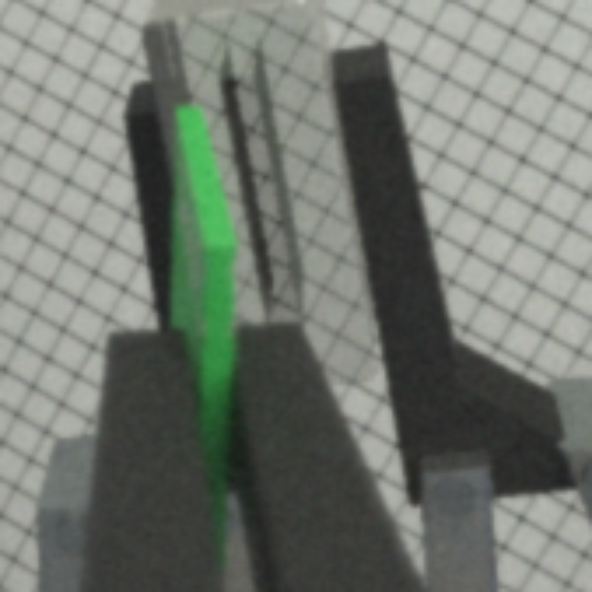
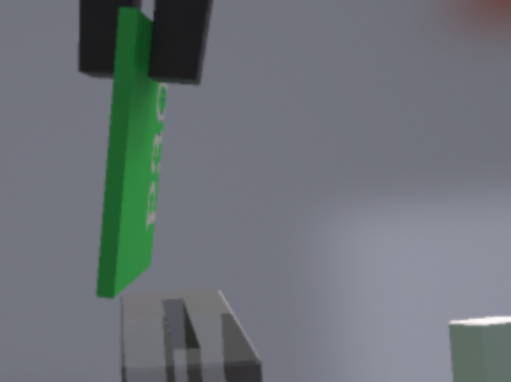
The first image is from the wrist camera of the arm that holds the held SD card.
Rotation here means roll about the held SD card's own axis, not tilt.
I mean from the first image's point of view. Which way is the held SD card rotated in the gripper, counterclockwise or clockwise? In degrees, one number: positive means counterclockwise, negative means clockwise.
-4
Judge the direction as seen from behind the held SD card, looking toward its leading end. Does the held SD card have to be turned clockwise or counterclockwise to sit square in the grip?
counterclockwise
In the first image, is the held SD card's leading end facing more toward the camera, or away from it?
away
